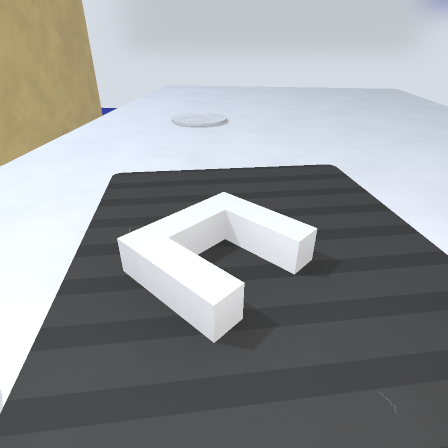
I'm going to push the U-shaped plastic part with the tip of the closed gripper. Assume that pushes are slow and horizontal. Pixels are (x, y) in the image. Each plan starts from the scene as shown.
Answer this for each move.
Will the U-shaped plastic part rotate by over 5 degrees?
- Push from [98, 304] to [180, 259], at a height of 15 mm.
No
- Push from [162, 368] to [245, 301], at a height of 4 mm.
Yes
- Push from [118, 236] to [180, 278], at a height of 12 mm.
Yes
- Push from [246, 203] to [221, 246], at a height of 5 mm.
No
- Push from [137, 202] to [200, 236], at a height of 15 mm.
No
